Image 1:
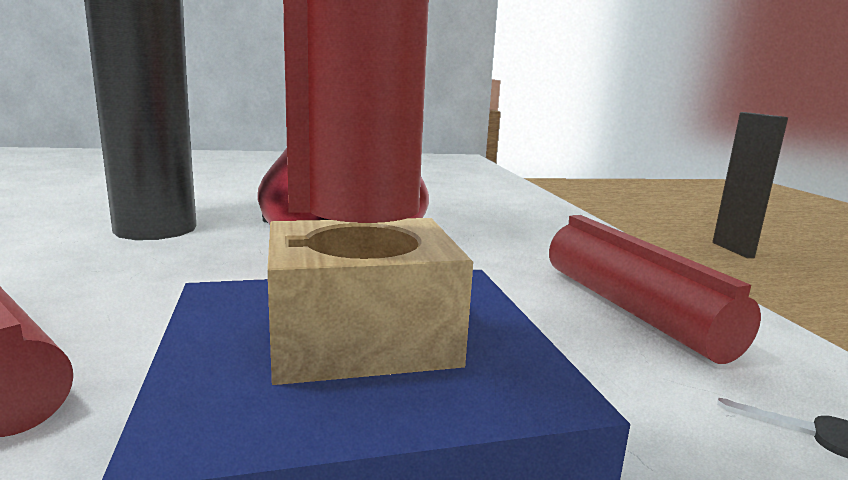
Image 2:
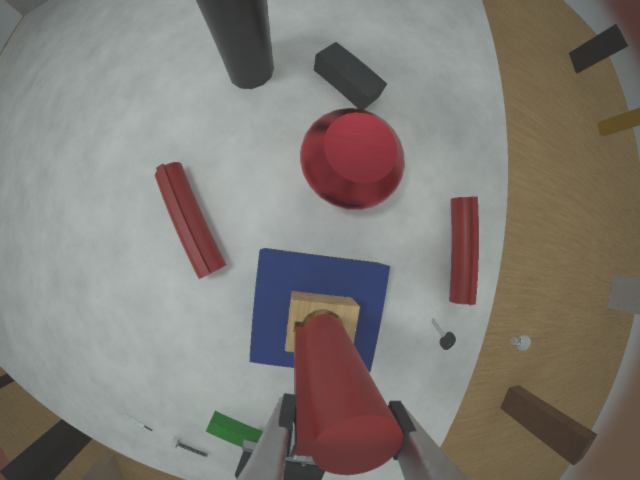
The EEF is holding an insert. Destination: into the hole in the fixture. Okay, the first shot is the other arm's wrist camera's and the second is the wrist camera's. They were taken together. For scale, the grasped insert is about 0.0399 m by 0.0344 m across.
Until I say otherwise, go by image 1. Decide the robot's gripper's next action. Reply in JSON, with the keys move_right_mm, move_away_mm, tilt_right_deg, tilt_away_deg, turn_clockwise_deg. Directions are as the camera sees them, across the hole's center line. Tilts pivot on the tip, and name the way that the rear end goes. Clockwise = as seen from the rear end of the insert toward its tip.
{"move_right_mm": 0.0, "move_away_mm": 0.0, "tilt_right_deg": 0, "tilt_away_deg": 0, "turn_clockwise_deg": 0}
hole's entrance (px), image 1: (363, 239)
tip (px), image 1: (363, 207)
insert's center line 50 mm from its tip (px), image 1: (366, 36)
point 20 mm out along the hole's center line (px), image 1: (364, 176)
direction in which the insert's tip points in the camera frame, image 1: [-0.05, 0.96, 0.29]
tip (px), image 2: (323, 334)
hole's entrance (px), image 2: (322, 330)
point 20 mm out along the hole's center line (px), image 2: (324, 338)
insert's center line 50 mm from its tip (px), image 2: (331, 362)
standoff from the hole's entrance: 10 mm
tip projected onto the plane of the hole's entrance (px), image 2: (322, 329)
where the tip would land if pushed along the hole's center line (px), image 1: (363, 239)
